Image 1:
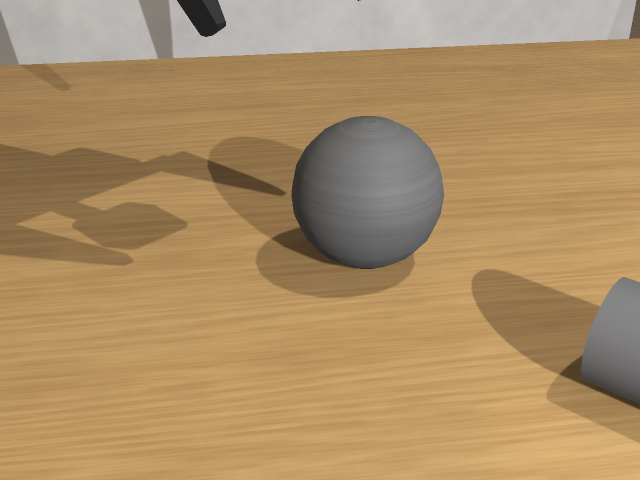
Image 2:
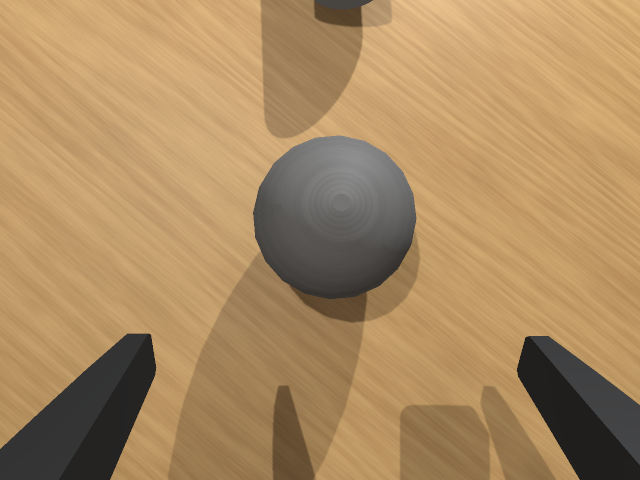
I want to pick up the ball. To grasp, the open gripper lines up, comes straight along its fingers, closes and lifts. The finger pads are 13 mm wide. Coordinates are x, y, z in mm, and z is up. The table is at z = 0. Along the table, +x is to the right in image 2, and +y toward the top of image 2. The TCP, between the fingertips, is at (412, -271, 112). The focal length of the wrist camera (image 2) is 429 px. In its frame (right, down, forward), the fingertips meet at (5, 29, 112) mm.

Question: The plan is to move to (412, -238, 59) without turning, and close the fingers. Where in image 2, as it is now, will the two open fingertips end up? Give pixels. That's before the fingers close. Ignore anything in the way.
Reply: (205, 243) and (449, 247)

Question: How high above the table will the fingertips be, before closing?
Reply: 59 mm

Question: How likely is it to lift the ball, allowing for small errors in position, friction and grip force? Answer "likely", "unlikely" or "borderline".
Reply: unlikely

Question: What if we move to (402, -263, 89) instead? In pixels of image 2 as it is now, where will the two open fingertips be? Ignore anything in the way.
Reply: (147, 315) and (451, 317)

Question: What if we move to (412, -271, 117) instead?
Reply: (146, 356) and (531, 358)

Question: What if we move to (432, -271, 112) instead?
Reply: (234, 350) and (596, 352)

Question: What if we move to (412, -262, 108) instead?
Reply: (160, 317) and (511, 320)

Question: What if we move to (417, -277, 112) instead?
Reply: (173, 376) and (541, 378)

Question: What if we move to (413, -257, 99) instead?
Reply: (176, 296) and (501, 300)

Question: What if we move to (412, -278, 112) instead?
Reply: (152, 379) and (522, 380)

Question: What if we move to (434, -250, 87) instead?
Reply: (251, 274) and (543, 278)
